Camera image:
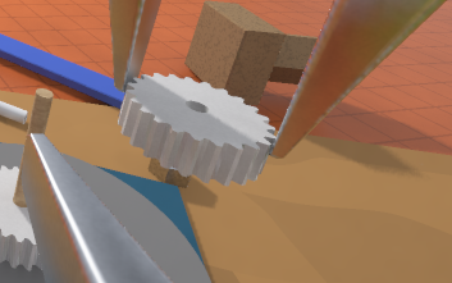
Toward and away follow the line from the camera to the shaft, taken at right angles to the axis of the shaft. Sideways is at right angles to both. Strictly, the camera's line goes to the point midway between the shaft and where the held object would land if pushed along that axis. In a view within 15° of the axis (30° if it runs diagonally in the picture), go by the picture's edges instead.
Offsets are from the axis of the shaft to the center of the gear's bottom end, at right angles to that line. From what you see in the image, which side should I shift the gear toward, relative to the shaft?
The left
